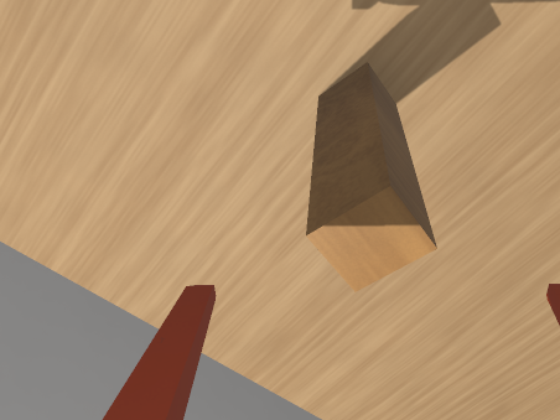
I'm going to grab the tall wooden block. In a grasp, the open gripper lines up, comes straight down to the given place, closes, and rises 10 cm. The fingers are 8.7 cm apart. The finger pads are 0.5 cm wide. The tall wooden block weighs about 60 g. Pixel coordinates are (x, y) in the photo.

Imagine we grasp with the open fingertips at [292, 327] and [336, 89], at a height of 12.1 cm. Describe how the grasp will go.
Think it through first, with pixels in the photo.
Way in: clear.
The fingers overlap it by 0.5 cm from their tips.
They only catch its edge, so the first finger pushes it aside.
Answer: A finger catches its edge, and pushes it aside.
